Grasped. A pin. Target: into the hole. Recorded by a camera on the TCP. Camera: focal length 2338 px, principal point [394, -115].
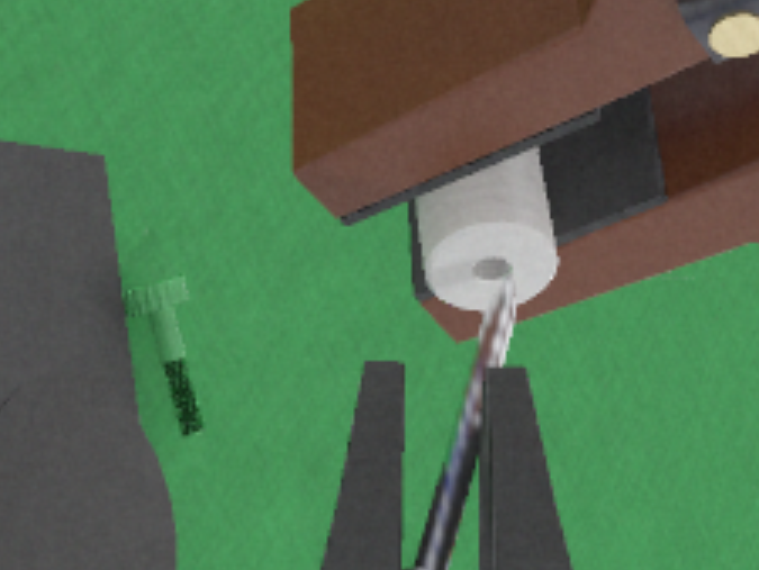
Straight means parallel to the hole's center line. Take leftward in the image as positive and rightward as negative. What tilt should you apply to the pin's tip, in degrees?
19°

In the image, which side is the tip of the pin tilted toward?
Right

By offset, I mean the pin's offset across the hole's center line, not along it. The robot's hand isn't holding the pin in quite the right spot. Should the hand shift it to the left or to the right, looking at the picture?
It should shift it to the left.

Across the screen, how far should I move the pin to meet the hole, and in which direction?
1 mm to the left

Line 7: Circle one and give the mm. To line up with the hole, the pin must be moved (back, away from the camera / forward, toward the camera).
Back, away from the camera, 1 mm

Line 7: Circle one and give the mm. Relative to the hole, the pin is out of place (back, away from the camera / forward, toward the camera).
Forward, toward the camera, 1 mm

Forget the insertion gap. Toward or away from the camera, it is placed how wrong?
Too much toward the camera

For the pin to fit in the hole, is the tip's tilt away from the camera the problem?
Yes
